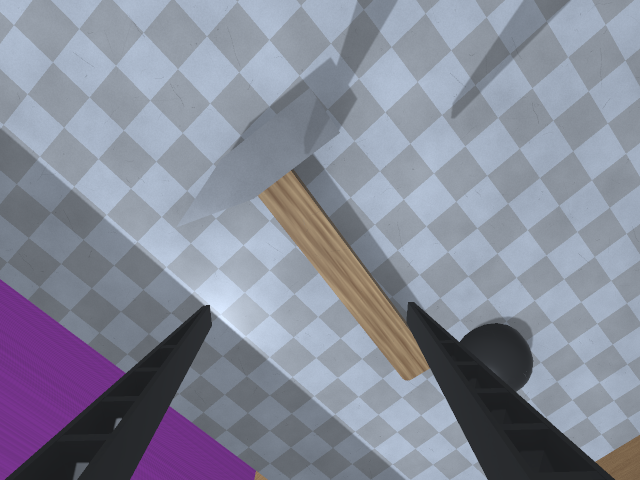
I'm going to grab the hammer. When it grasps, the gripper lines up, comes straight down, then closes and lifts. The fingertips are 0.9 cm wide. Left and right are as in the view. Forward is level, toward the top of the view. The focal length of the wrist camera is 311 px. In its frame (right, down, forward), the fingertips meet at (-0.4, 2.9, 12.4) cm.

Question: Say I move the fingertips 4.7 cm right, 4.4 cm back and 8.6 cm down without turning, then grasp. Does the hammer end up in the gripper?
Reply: No.
